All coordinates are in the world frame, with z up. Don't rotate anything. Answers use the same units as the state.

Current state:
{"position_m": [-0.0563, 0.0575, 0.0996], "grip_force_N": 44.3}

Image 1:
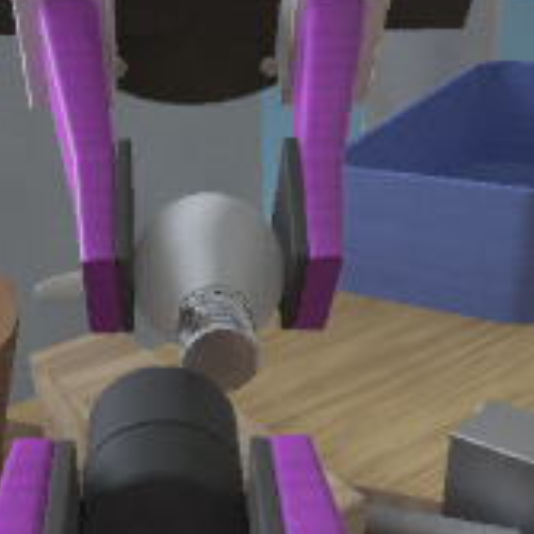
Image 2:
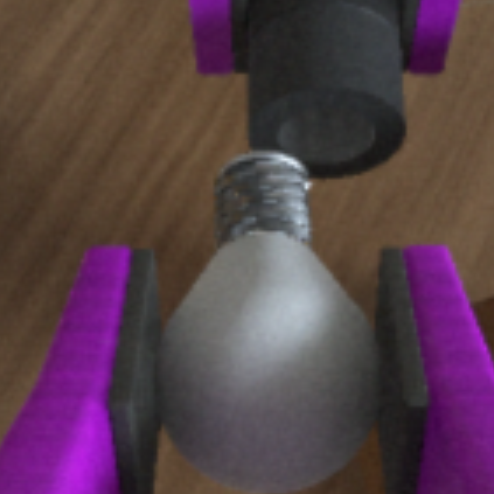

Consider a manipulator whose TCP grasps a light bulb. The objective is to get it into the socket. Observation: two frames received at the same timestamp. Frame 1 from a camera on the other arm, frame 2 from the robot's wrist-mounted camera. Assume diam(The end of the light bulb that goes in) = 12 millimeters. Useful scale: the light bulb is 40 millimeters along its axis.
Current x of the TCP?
-0.0563 m
